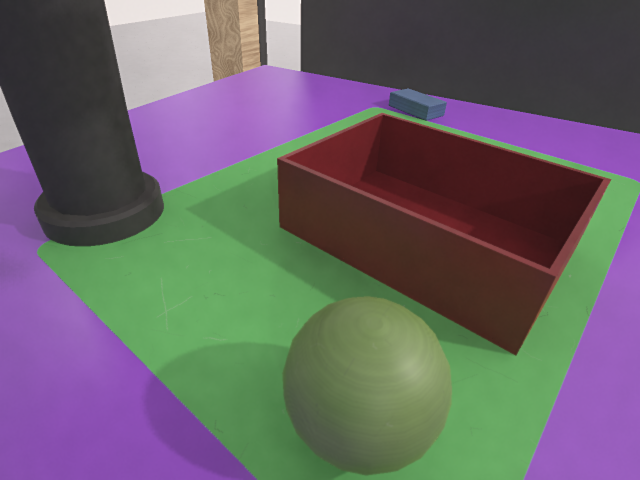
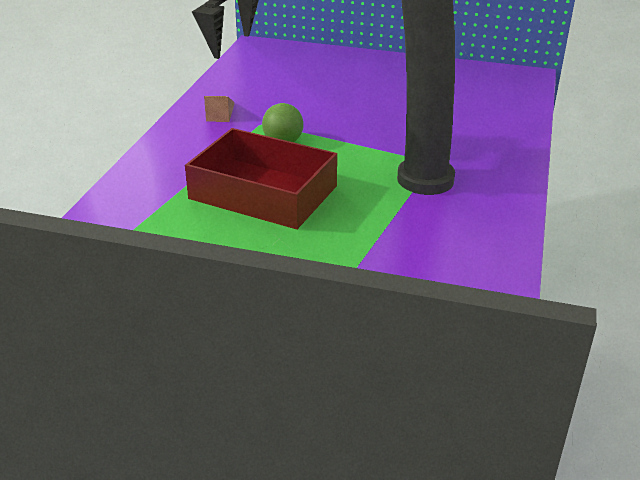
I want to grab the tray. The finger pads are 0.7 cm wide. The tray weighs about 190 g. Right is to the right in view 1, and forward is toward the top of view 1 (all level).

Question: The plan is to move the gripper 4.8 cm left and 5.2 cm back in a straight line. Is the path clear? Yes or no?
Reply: Yes
